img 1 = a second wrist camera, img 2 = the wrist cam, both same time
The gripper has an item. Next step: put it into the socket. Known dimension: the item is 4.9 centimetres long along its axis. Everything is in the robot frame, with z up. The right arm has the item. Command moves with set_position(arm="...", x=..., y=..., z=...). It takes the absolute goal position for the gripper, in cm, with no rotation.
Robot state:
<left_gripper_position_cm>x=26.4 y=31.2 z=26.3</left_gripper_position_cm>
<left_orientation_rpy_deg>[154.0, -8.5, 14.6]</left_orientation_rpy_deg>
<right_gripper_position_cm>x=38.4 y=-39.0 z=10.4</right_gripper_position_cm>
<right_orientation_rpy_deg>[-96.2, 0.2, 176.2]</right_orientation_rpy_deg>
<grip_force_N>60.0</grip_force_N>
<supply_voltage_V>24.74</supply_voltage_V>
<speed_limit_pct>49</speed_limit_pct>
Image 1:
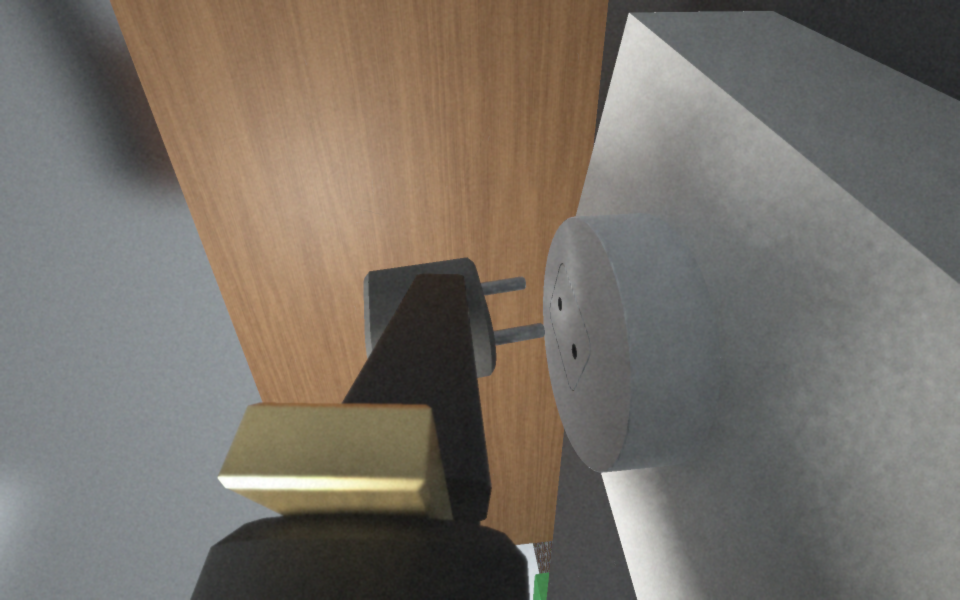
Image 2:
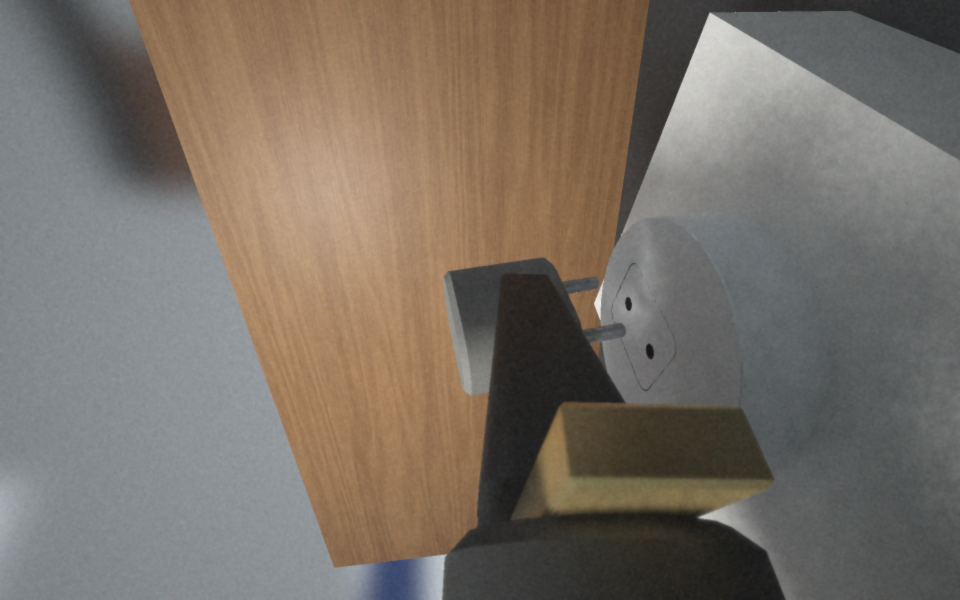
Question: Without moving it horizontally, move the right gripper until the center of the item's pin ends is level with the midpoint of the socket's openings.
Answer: set_position(arm="right", x=38.4, y=-39.0, z=9.2)
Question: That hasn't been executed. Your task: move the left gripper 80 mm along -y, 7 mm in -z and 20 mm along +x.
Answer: set_position(arm="left", x=28.4, y=23.2, z=25.6)
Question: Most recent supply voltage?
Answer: 24.74 V
